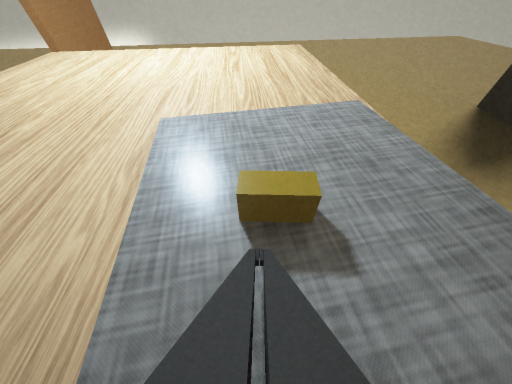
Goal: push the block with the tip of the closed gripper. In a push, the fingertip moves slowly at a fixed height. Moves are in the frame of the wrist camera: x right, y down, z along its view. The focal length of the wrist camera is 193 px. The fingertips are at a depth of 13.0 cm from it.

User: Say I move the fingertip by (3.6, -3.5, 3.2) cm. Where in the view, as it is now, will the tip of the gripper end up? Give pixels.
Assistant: (301, 197)

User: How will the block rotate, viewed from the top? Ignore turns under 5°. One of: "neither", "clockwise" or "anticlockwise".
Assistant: anticlockwise
